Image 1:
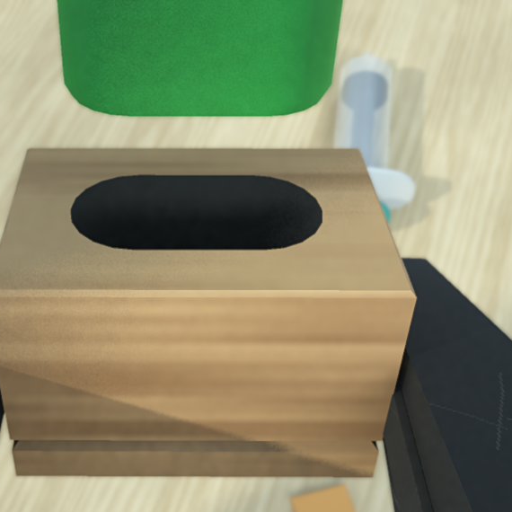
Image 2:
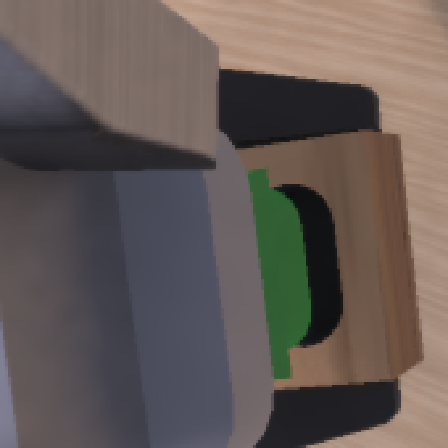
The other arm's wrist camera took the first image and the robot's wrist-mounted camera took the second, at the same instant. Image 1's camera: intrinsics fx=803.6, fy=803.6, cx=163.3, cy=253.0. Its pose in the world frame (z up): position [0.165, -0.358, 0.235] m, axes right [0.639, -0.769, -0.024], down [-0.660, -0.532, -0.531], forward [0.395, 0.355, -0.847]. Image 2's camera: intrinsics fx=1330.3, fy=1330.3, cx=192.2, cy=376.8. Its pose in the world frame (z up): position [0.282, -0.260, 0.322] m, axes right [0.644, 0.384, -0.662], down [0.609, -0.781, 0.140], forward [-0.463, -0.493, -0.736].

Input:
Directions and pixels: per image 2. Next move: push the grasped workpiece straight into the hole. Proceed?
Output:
Yes. It's lined up and straight, so slide it straight in.

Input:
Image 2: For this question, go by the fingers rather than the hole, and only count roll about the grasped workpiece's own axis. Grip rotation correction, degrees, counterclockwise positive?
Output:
-7.1°

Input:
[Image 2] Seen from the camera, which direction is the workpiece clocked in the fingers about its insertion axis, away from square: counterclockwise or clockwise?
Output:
counterclockwise
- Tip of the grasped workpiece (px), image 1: (196, 86)
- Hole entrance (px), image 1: (196, 210)
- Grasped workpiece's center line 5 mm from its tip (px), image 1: (198, 26)
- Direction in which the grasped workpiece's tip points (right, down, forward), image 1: [0.00, 0.80, 0.60]
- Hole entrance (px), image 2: (295, 266)
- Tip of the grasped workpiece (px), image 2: (268, 270)
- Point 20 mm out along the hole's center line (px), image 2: (250, 276)
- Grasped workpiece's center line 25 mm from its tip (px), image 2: (200, 285)
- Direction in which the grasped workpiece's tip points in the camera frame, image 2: [0.35, -0.14, 0.93]
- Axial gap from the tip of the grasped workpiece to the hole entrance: 12.0 mm
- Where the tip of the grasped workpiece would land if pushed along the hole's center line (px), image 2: (293, 264)
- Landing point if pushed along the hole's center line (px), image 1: (193, 211)
